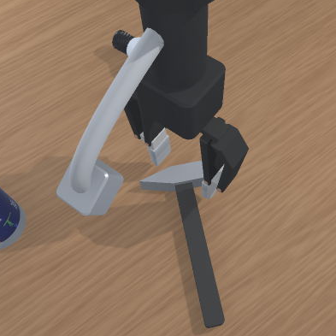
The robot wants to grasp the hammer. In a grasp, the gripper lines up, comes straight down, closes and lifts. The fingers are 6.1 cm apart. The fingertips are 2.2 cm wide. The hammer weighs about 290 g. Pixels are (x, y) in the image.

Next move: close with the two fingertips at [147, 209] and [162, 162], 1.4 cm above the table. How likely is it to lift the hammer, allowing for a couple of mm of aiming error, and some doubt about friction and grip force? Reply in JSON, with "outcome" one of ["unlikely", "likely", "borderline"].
{"outcome": "likely"}
